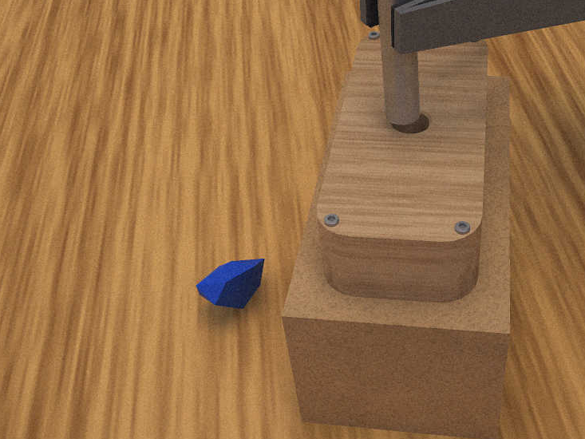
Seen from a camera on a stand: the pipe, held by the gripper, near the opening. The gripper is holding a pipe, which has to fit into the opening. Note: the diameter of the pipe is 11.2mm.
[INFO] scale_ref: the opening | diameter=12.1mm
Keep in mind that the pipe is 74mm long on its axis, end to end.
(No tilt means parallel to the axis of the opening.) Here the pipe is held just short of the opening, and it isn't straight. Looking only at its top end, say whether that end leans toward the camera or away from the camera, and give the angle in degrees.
Away from the camera, 2.0°
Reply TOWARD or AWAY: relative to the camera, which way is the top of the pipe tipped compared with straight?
AWAY
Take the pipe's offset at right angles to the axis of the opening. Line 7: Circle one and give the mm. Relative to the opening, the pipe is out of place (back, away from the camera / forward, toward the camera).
Forward, toward the camera, 2 mm
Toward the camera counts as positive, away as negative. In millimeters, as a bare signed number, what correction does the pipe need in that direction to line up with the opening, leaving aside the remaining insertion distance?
-2
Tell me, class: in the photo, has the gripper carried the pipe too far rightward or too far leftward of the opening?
It has carried it too far leftward.
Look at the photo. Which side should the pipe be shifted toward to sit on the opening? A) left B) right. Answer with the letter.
B
